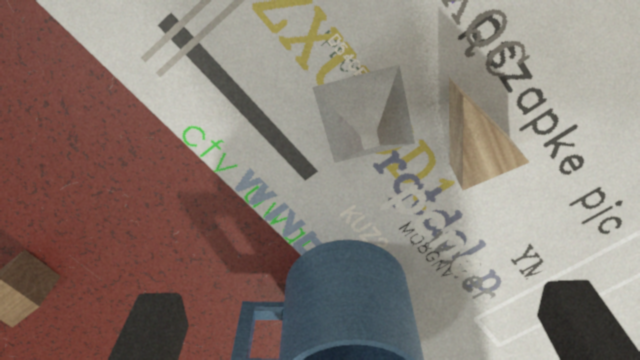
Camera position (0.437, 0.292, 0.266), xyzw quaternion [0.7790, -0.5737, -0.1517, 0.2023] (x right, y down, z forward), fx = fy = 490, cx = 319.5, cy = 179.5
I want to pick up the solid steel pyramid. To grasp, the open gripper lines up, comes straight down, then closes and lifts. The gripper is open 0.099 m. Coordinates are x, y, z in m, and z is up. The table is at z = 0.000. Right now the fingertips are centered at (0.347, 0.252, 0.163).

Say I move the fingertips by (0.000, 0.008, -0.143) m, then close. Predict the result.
It slips out of the fingers as they lift.

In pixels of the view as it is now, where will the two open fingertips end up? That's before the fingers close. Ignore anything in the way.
(236, 114) and (421, 106)

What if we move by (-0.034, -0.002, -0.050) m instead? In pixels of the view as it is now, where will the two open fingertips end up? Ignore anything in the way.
(206, 281) and (452, 273)

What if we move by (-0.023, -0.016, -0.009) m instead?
(230, 350) and (537, 341)

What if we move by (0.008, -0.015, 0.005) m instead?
(240, 314) and (610, 303)

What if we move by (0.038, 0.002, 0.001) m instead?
(202, 199) and (612, 184)

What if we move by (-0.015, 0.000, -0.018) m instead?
(191, 302) and (494, 293)

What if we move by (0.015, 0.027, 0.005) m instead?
(86, 259) and (482, 246)
